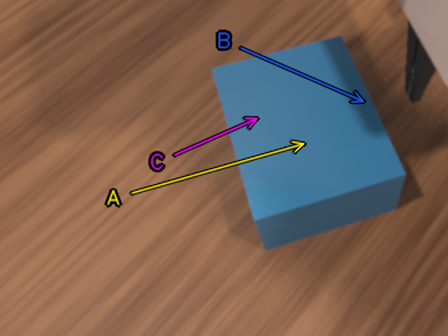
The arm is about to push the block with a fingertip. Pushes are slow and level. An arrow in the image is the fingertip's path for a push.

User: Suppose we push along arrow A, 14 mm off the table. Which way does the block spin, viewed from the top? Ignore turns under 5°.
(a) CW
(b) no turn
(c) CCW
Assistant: b
